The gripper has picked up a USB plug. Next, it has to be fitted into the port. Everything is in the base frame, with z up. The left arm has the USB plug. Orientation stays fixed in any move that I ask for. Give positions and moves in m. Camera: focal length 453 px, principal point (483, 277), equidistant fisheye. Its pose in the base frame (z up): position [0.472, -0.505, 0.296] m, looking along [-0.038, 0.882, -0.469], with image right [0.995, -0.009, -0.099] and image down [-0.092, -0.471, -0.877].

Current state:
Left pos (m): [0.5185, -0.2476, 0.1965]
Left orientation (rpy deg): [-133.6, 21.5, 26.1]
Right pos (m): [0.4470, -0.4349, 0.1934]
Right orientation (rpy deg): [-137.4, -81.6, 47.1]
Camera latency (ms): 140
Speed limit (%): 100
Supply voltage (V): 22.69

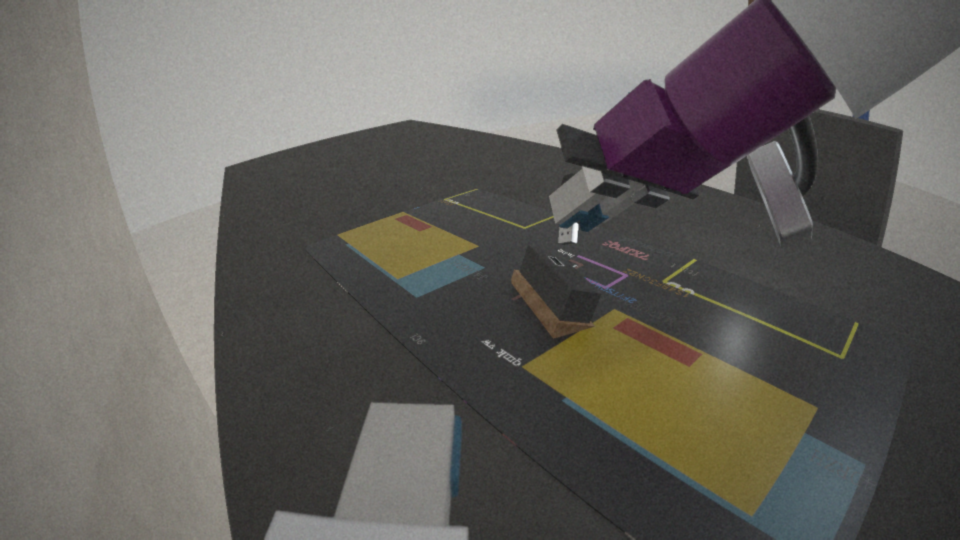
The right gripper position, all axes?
[0.4470, -0.4349, 0.1934]

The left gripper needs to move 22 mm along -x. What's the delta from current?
[-0.0220, 0.0000, 0.0000]
